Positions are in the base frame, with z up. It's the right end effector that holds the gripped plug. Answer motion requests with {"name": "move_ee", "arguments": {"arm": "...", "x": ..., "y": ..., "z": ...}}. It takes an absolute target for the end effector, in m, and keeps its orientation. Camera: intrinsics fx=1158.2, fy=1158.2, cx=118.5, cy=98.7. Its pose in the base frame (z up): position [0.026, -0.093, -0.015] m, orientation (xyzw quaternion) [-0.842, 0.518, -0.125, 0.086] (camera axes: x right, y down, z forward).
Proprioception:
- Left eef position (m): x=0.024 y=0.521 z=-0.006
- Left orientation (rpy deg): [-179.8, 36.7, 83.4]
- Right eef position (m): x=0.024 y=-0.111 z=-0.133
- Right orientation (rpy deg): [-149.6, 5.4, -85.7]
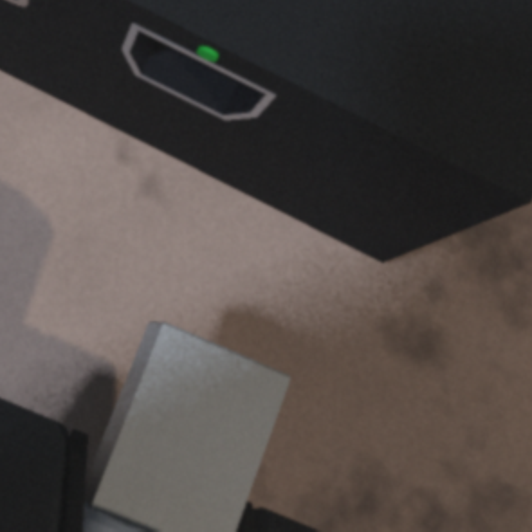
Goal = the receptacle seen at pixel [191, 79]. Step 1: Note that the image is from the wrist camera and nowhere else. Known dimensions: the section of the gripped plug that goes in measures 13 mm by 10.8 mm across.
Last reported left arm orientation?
[-179.8, 36.7, 83.4]
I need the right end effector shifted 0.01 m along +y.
{"name": "move_ee", "arguments": {"arm": "right", "x": 0.024, "y": -0.101, "z": -0.133}}
